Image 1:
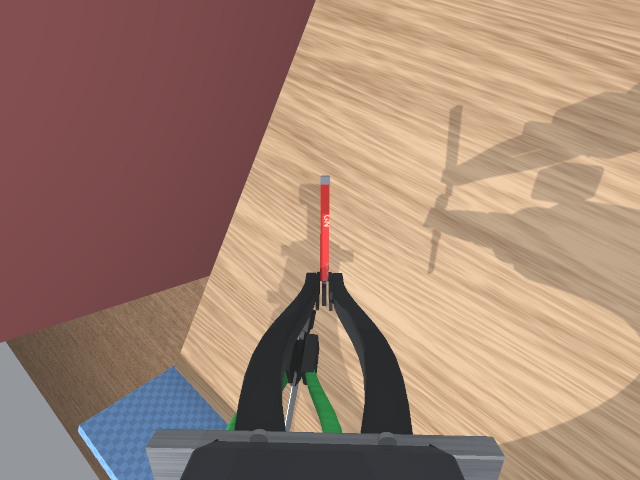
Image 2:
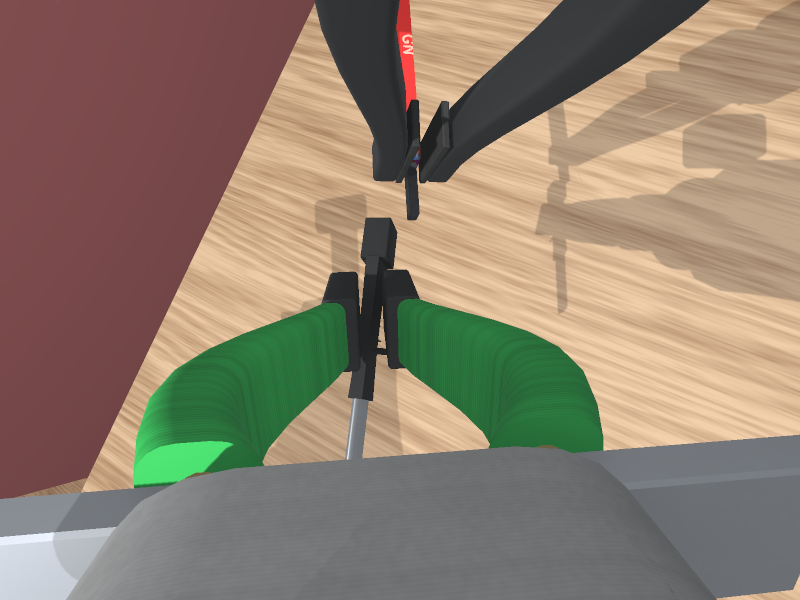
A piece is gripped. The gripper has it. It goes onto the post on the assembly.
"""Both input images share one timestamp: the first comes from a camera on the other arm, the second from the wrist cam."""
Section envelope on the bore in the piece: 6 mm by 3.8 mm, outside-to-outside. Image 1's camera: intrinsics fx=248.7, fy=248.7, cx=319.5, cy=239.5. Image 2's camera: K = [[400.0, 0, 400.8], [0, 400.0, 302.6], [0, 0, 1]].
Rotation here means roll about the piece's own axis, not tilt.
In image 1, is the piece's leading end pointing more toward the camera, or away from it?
Toward
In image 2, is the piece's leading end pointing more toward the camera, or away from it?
Away
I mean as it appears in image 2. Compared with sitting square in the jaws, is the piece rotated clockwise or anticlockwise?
Anticlockwise
